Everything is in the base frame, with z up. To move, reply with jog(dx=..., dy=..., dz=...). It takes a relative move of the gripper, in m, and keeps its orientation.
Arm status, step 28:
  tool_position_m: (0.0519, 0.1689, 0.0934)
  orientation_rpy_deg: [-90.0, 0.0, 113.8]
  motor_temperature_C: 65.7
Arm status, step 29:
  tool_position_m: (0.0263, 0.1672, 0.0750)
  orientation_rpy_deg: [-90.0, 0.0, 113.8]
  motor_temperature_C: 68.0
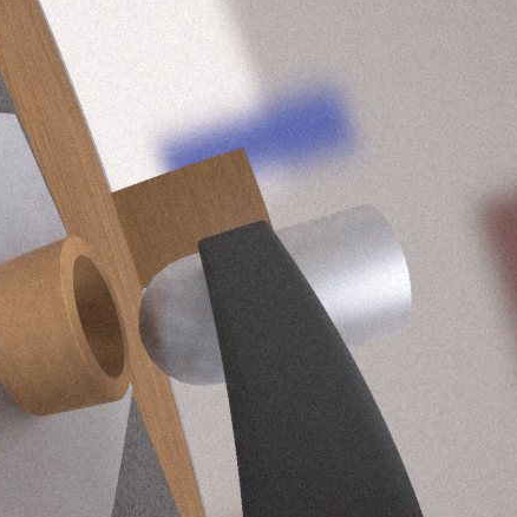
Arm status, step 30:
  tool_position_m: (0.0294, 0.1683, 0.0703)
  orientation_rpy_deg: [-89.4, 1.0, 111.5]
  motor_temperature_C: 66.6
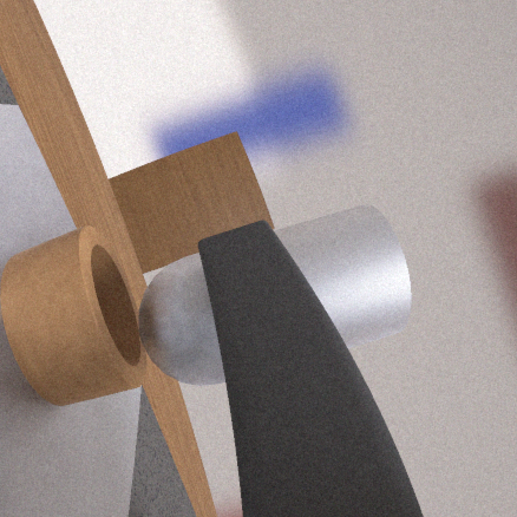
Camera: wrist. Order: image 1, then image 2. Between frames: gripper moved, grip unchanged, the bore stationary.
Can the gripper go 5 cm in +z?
jog(dx=0.0000, dy=0.0000, dz=0.0500)
